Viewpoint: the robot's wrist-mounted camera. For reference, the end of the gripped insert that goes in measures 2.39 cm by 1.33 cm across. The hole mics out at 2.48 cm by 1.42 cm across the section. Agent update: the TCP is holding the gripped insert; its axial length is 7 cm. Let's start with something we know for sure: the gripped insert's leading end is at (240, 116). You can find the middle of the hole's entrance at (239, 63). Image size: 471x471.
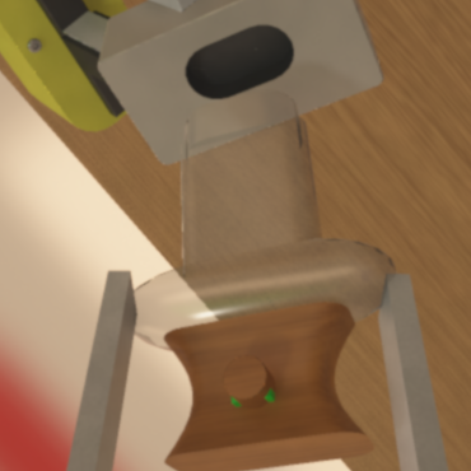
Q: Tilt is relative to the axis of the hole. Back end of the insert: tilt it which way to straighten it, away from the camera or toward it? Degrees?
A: Toward the camera, 15°
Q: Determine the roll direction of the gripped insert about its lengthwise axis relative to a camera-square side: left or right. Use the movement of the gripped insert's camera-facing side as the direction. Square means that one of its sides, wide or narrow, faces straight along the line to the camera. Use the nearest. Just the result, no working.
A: left
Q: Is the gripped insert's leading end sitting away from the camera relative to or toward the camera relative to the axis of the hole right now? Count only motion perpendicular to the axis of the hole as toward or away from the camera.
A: away
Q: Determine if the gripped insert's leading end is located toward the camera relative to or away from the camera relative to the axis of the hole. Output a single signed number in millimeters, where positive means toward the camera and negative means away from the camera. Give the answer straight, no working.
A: -3.6
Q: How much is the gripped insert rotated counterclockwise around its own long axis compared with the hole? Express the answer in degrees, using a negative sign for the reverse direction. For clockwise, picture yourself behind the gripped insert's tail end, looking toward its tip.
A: -6
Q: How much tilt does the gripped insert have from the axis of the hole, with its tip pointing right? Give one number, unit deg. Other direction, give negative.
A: -2
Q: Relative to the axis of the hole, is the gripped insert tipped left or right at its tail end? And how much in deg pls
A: 2 degrees right
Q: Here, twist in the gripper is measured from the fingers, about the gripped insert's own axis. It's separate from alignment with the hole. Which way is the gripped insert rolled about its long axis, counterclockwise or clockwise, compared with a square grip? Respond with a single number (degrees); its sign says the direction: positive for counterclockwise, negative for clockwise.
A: +17
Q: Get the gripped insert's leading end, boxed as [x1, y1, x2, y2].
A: [188, 89, 294, 140]
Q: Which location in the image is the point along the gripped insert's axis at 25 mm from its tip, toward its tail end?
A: (249, 217)
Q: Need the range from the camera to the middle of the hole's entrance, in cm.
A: 16.9 cm
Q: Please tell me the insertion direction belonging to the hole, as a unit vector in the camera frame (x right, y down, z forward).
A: [0.01, -0.67, 0.74]
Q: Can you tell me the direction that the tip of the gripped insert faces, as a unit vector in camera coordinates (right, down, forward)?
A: [-0.04, -0.84, 0.54]
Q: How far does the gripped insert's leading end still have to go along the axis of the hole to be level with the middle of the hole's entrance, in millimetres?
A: 14.8 mm
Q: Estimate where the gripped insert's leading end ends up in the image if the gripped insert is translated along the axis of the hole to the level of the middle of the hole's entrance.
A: (239, 77)
